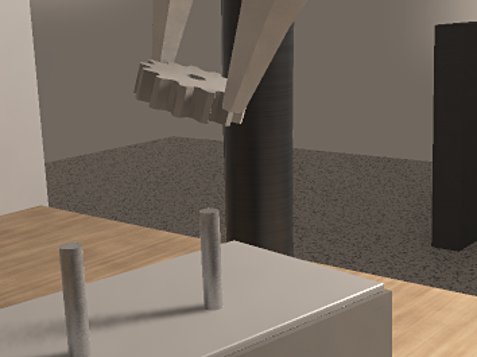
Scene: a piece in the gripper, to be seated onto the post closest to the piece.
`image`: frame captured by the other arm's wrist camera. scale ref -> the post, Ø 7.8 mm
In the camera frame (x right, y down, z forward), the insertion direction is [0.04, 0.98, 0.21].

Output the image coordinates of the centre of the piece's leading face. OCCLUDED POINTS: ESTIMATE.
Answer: (188, 106)
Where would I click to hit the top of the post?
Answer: (209, 210)
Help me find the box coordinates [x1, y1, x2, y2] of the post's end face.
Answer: [199, 208, 218, 213]
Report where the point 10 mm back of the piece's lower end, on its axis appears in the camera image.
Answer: (194, 81)
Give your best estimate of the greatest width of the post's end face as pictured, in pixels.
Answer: 20 px
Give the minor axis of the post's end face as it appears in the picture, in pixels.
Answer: 5 px
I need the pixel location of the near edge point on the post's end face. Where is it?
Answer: (209, 213)
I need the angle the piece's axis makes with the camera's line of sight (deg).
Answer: 76.8 degrees
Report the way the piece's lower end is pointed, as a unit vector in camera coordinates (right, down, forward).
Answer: [-0.25, 0.92, 0.30]
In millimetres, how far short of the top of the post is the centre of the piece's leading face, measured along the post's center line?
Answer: 40.5 mm
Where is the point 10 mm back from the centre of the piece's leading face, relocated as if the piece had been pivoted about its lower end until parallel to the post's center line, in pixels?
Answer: (187, 80)
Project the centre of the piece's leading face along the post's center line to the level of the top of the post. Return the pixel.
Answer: (194, 207)
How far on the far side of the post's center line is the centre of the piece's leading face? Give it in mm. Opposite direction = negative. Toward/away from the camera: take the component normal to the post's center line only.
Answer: 5.9
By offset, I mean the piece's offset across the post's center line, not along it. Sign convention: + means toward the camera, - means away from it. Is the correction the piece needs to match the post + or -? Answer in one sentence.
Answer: The correction is +.
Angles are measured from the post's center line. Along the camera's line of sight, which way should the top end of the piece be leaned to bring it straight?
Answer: Away from the camera
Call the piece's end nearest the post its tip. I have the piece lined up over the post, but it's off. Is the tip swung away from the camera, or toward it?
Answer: Away from the camera.
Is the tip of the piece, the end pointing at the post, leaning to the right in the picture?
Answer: No
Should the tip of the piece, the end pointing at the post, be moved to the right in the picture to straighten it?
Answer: Yes
